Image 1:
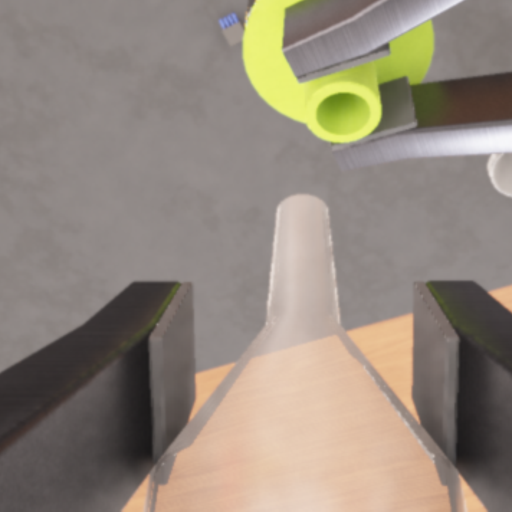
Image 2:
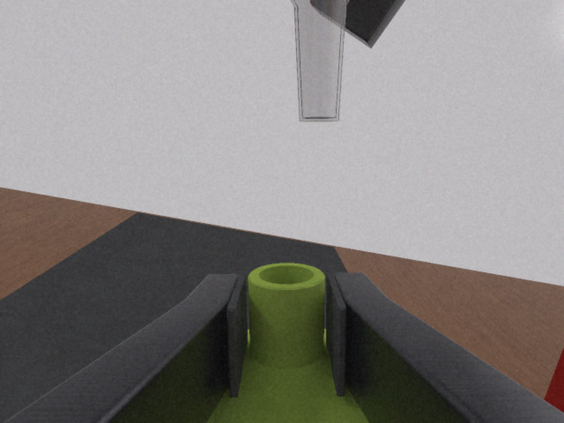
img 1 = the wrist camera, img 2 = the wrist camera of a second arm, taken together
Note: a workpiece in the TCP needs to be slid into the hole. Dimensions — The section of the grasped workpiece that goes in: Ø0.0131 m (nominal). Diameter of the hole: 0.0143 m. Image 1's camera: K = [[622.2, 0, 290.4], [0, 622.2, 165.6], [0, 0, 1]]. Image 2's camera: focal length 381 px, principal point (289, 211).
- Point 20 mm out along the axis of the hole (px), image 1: (347, 167)
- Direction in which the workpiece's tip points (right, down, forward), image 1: [0.01, -0.68, 0.73]
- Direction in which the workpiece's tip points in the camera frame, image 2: [0.01, 0.98, 0.17]
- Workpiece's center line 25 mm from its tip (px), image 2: (319, 18)
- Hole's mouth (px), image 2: (286, 274)
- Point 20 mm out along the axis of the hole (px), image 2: (285, 197)
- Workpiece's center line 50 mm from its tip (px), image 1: (303, 460)
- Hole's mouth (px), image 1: (343, 114)
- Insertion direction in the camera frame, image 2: [0.01, 0.98, 0.17]
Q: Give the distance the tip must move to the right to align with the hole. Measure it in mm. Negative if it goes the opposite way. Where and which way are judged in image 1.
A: 10.3
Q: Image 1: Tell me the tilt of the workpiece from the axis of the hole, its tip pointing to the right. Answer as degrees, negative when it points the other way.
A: 0
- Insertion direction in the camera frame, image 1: [0.01, -0.68, 0.73]
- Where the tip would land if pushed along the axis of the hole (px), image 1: (301, 98)
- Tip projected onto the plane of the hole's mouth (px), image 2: (317, 264)
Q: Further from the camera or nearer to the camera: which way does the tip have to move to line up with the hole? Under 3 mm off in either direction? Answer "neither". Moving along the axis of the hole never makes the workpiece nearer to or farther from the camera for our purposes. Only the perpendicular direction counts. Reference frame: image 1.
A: Further
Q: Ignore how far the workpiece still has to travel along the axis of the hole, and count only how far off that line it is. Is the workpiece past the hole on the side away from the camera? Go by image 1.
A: No
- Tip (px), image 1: (302, 212)
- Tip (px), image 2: (319, 121)
